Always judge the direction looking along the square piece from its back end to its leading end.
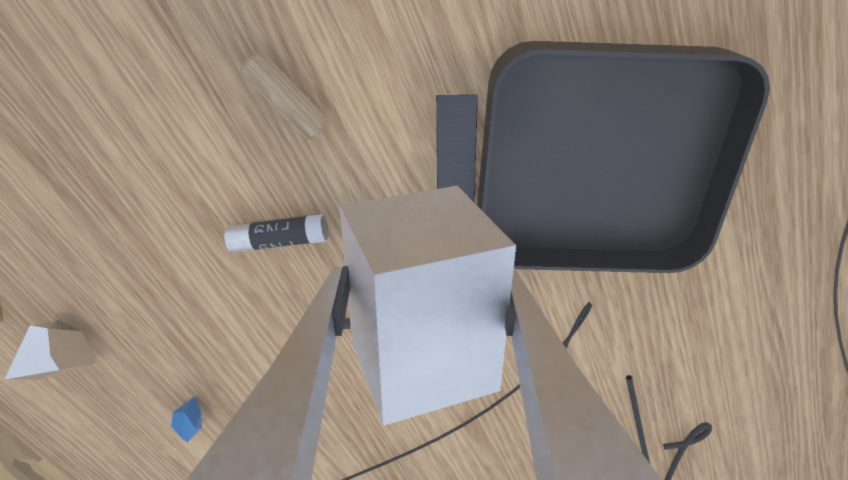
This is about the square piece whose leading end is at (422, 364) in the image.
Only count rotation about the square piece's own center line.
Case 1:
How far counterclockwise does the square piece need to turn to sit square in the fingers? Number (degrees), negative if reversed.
-20
